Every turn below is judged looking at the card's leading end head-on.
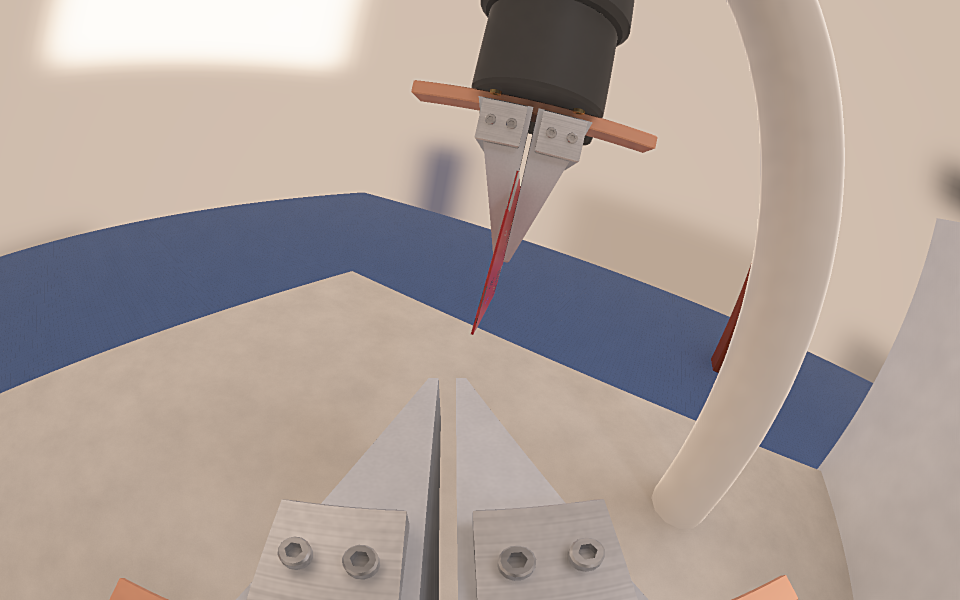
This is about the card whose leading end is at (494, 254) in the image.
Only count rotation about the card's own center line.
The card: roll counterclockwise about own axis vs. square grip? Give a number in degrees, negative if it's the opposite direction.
-2

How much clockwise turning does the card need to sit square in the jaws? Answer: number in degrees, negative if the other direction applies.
-2
